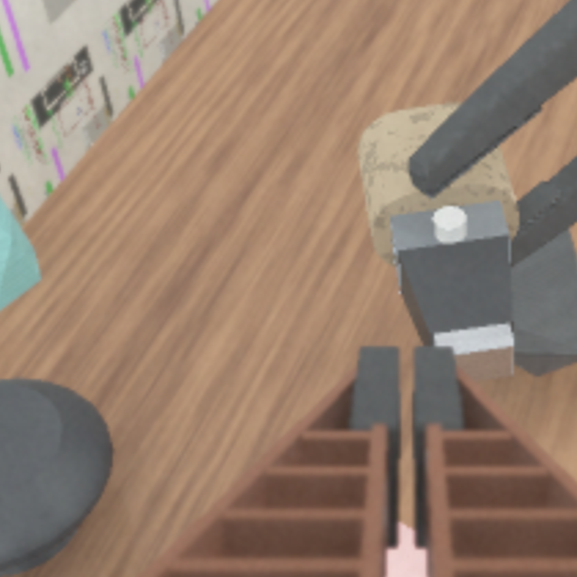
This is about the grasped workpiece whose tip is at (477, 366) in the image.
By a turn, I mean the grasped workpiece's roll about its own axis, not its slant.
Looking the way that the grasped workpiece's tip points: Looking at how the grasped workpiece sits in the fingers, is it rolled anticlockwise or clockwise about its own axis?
anticlockwise
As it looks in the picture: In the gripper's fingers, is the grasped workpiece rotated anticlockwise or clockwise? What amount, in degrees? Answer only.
12° clockwise
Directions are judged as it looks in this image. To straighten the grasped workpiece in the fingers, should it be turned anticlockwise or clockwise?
anticlockwise
